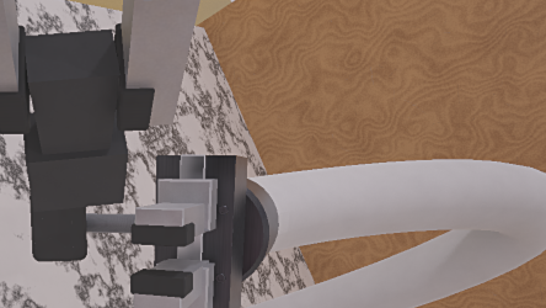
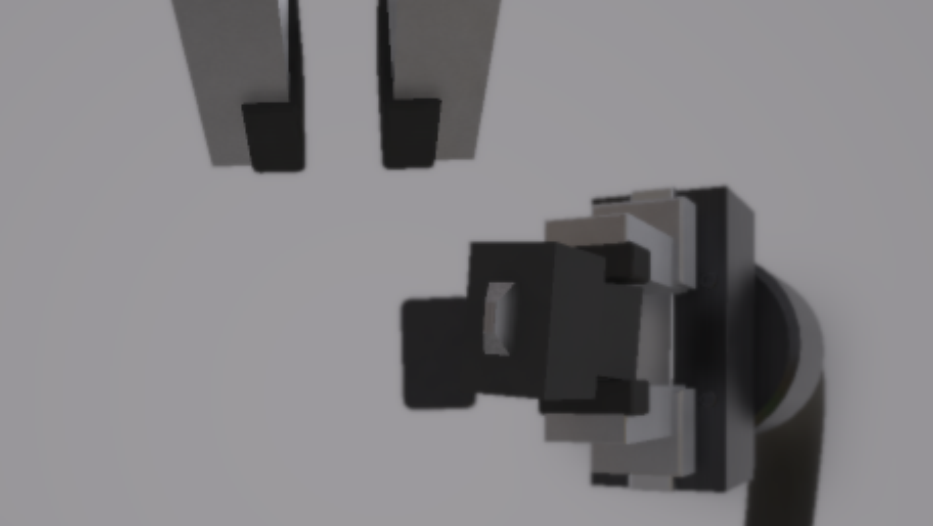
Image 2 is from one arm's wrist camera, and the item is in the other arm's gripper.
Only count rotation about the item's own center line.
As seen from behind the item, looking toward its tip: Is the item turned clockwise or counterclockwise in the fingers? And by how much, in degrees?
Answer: 4 degrees counterclockwise
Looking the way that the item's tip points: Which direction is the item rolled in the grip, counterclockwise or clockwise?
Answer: counterclockwise
